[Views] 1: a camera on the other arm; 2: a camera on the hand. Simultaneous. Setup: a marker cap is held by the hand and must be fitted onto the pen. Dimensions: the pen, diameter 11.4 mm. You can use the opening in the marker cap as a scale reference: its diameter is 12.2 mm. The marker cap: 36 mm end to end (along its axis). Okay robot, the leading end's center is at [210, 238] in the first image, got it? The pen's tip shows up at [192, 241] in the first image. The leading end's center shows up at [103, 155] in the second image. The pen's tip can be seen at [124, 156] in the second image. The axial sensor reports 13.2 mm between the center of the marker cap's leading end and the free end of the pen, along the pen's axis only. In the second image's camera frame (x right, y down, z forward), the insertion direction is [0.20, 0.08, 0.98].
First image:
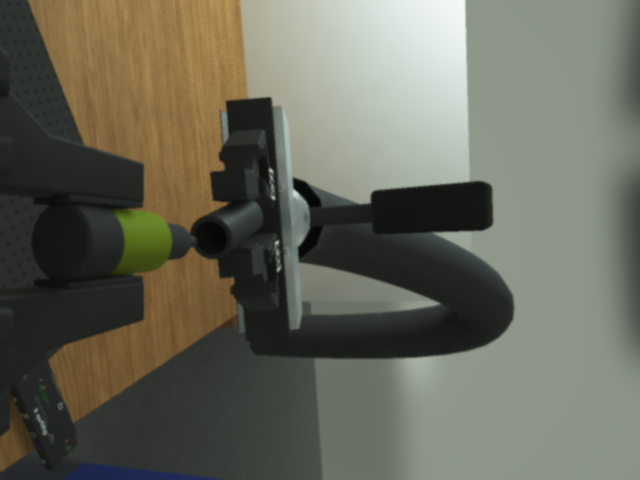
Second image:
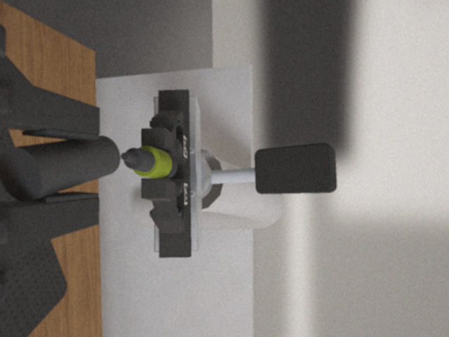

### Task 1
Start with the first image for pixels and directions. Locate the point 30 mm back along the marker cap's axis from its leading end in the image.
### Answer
[240, 219]
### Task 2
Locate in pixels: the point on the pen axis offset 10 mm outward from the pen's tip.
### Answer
[209, 241]
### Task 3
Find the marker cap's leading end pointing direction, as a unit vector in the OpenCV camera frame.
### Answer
[-0.19, 0.27, -0.94]
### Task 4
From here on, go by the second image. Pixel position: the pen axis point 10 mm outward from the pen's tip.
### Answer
[111, 153]
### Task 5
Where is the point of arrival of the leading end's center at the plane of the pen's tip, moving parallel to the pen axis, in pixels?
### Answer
[121, 159]
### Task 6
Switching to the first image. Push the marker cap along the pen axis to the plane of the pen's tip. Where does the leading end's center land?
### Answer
[188, 237]
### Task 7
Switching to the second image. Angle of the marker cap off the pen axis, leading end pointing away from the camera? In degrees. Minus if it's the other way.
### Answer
-3
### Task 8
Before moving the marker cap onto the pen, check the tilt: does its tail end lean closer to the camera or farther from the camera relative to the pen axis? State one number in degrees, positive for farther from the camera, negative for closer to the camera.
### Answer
3
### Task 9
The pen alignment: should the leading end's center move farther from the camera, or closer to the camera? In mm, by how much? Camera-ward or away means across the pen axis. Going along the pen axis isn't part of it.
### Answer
closer, 1 mm
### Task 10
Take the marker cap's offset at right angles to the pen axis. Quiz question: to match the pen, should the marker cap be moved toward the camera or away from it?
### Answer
Toward it
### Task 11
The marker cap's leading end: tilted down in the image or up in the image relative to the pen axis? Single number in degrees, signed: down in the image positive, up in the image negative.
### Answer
-17
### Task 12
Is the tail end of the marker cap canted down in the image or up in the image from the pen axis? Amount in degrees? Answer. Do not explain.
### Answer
down, 17°
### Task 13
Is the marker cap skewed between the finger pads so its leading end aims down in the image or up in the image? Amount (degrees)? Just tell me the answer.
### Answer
up, 11°
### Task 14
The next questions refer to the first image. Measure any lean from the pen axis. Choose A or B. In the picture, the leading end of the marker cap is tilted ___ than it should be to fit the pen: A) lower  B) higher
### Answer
A
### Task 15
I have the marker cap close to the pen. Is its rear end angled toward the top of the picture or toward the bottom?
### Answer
Top
